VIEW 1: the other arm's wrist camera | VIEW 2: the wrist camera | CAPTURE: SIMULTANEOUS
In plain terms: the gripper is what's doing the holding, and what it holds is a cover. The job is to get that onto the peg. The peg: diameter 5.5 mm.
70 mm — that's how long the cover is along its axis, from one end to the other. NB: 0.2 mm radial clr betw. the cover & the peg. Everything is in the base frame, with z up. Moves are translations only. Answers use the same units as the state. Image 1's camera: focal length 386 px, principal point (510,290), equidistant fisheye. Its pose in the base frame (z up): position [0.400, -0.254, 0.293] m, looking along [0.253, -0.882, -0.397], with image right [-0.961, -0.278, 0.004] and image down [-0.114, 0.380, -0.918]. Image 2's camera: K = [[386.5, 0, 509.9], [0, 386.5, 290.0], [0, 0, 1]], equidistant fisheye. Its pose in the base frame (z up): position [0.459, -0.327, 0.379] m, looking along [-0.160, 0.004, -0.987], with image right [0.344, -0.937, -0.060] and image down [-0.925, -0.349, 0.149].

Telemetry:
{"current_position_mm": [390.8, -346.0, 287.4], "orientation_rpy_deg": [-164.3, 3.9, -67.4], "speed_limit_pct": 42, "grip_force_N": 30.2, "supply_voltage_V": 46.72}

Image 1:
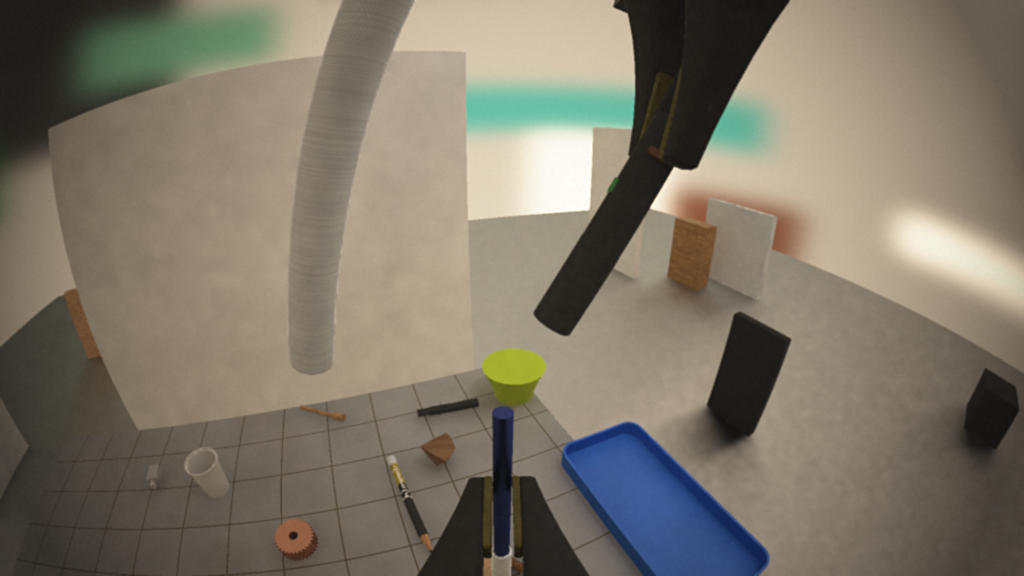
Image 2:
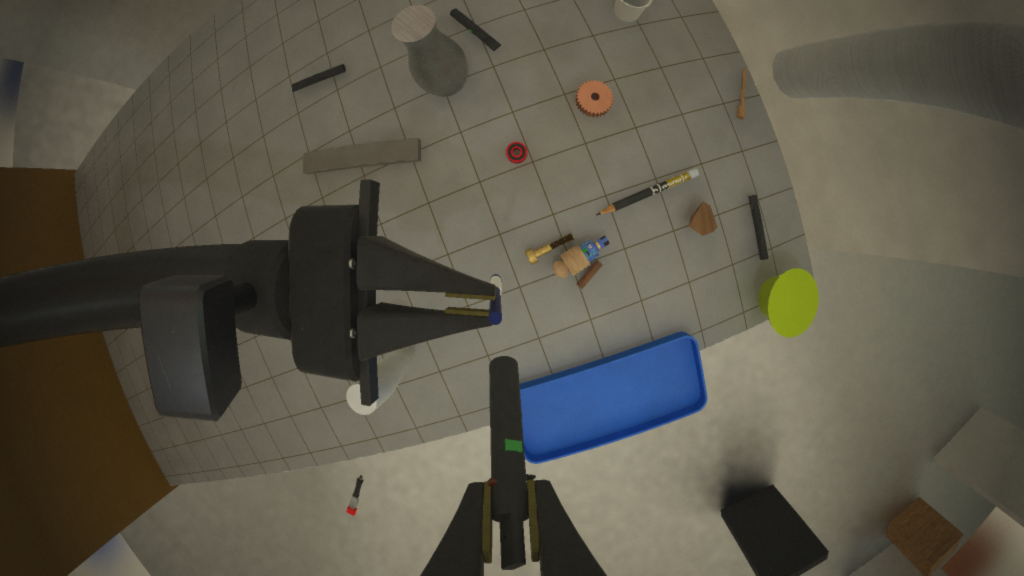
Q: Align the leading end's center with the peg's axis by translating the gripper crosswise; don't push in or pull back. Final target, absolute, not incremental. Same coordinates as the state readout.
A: [400.4, -339.4, 287.9]
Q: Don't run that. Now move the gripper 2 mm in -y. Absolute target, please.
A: [390.8, -348.0, 287.4]
